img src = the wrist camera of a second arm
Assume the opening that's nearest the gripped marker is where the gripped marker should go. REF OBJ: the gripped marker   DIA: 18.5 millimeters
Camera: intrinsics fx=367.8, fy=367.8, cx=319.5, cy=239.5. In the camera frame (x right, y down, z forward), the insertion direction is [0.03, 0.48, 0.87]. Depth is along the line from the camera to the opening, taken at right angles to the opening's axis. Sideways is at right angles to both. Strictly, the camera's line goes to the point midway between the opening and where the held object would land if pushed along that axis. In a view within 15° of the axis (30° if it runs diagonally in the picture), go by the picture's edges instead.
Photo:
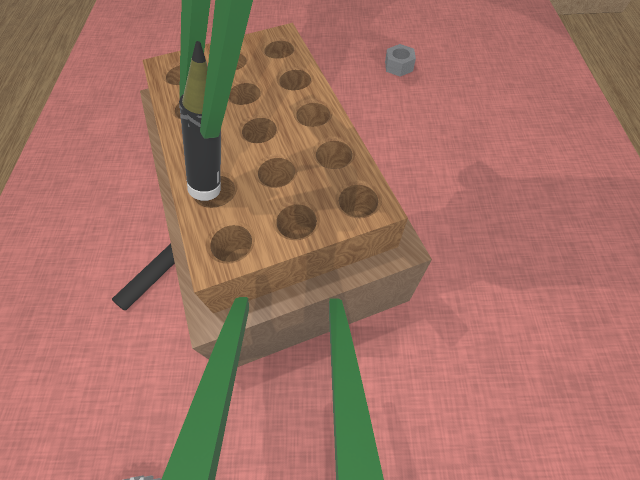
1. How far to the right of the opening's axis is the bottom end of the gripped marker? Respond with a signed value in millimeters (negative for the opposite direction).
-5.8
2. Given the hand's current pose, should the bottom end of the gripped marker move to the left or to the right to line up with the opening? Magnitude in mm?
5.8 mm right
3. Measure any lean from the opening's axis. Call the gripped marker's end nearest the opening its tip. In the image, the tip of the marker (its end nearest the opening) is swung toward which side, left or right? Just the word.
left
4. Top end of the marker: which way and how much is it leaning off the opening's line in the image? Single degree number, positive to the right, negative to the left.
16°
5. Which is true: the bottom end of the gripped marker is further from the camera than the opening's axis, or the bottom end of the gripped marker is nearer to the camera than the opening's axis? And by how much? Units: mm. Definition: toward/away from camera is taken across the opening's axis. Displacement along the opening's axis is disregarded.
0.8 mm nearer
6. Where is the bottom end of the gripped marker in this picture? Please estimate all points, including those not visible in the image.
(204, 189)
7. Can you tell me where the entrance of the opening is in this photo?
(214, 188)
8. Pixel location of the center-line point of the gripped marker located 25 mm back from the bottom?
(202, 158)
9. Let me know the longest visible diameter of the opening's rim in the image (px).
39
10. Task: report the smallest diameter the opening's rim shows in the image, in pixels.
30
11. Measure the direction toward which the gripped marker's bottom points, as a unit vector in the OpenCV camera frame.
[-0.22, 0.55, 0.80]
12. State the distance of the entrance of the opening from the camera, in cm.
23.3 cm
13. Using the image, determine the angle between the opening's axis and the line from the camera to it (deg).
40
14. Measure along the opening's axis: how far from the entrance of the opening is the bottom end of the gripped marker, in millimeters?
4.2 mm
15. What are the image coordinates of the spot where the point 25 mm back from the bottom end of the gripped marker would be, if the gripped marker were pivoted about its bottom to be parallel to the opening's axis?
(189, 161)
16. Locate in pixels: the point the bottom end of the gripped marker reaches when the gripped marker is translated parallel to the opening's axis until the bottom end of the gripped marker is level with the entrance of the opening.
(206, 193)
